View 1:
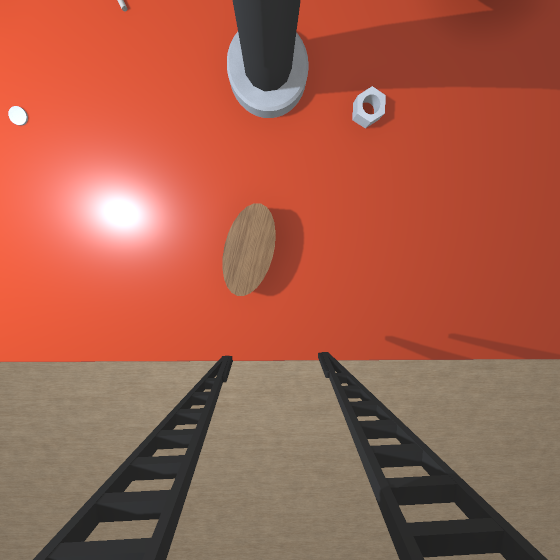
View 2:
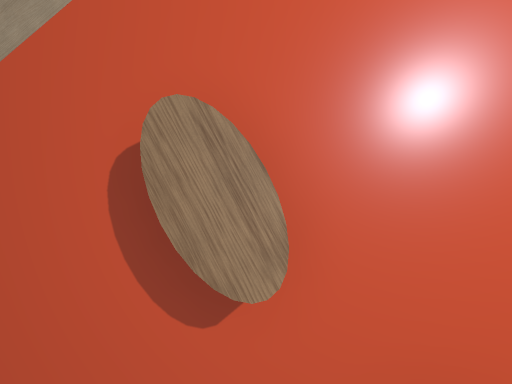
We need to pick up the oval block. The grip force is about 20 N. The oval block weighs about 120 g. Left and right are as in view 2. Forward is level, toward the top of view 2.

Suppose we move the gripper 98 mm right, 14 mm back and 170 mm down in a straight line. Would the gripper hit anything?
Yes
